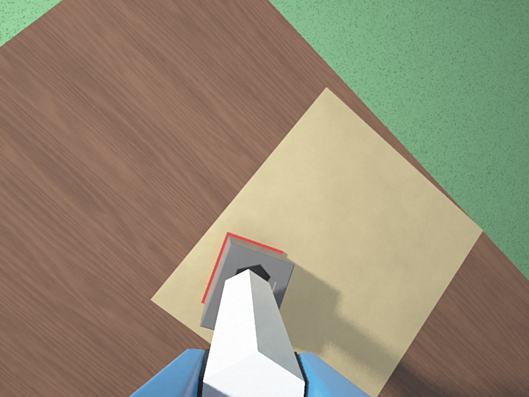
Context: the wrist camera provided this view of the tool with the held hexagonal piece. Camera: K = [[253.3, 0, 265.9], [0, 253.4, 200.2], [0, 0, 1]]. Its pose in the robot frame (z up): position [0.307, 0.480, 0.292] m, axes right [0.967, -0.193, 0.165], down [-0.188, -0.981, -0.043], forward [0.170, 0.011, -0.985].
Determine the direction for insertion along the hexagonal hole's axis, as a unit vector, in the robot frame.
[0.00, 0.00, -1.00]
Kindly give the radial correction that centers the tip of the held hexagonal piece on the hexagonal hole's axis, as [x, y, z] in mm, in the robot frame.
[7.3, -5.5, 0.0]
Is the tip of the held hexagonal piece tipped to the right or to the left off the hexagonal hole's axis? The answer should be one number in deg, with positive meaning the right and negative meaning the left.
+4
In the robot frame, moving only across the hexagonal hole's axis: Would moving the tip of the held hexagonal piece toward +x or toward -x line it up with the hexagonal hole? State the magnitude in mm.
+x, 7.3 mm
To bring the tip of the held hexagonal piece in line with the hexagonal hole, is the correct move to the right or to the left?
Right
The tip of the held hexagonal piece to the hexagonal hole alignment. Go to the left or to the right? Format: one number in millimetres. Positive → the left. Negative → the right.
-6.6
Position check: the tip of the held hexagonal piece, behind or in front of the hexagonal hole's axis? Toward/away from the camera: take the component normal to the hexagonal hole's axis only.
In front
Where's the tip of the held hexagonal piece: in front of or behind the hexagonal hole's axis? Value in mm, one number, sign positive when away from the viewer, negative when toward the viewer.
-6.3
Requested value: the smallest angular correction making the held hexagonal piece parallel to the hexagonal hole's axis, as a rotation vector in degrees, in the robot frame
[0, 4, 0]
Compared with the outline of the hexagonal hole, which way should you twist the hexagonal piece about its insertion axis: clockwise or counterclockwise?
Twist it clockwise.
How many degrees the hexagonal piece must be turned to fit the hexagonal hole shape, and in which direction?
15° clockwise
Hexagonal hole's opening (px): (252, 287)
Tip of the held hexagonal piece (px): (246, 294)
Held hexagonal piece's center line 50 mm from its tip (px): (248, 325)
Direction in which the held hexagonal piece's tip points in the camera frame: [-0.10, 0.02, 1.00]
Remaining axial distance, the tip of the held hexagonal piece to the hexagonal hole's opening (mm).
Unclear at this size: roughly 13 to 37 mm. A closer look would settle it.
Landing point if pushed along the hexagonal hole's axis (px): (243, 283)
